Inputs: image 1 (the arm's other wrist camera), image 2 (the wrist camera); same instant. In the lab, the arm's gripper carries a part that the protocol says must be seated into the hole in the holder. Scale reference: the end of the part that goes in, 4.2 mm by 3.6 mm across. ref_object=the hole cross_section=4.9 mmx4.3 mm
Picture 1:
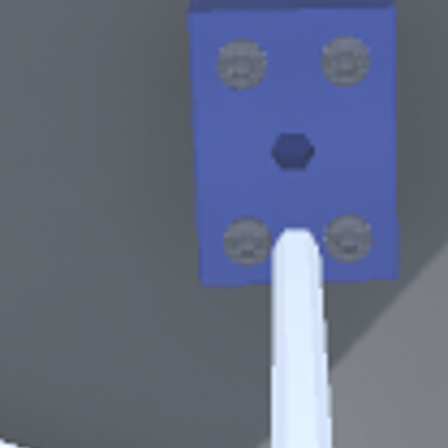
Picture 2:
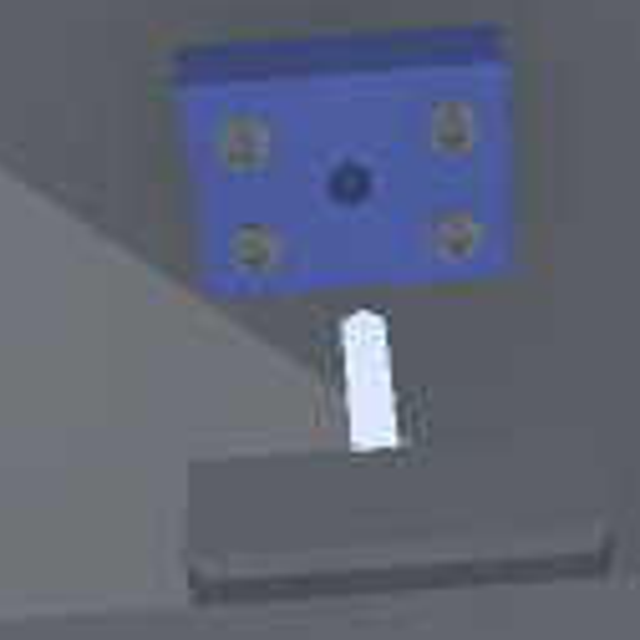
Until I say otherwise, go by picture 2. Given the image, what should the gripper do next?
It's lined up and straight, so push it straight in.
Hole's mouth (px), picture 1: (292, 151)
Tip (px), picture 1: (296, 247)
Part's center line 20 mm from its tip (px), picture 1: (299, 341)
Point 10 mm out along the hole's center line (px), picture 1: (293, 182)
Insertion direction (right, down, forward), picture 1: [-0.07, -0.27, 0.96]
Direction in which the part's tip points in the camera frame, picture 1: [-0.07, -0.28, 0.96]
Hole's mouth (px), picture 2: (349, 184)
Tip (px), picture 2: (363, 329)
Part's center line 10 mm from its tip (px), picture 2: (369, 391)
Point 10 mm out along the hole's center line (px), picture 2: (354, 233)
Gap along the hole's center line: 27.7 mm
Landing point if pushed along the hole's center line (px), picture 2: (348, 184)
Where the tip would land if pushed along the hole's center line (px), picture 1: (292, 152)
